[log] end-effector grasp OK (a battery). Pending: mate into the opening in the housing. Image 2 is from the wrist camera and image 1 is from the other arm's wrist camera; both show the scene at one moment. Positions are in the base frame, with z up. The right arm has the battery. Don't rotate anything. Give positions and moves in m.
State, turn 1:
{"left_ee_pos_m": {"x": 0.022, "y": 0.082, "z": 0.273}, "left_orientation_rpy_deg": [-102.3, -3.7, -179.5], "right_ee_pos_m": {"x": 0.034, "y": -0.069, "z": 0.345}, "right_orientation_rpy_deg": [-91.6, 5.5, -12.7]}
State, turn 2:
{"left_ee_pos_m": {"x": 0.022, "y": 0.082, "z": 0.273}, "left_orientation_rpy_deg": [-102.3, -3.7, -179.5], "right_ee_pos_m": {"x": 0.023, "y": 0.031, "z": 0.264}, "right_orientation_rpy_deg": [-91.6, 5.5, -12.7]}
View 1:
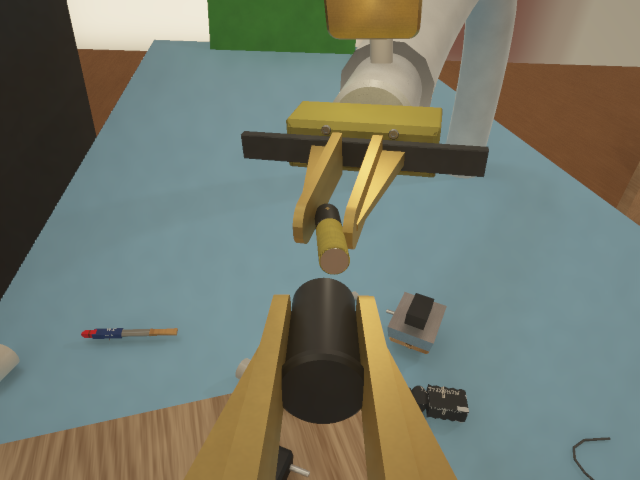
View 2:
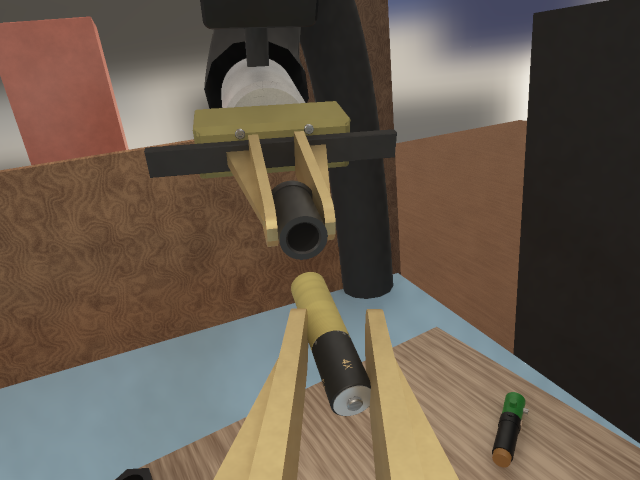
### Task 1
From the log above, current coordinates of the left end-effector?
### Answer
{"x": 0.022, "y": 0.082, "z": 0.273}

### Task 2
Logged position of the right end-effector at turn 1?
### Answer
{"x": 0.034, "y": -0.069, "z": 0.345}

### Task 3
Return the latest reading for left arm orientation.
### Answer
[-102.3, -3.7, -179.5]

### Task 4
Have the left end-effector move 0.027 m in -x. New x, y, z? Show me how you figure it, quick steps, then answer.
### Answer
Now at {"x": 0.022, "y": 0.082, "z": 0.273}
Move by {"x": -0.027, "y": 0.000, "z": 0.000}
x: 0.022 - 0.027 = -0.005
y: 0.082 + 0.000 = 0.082
z: 0.273 + 0.000 = 0.273
=> {"x": -0.005, "y": 0.082, "z": 0.273}
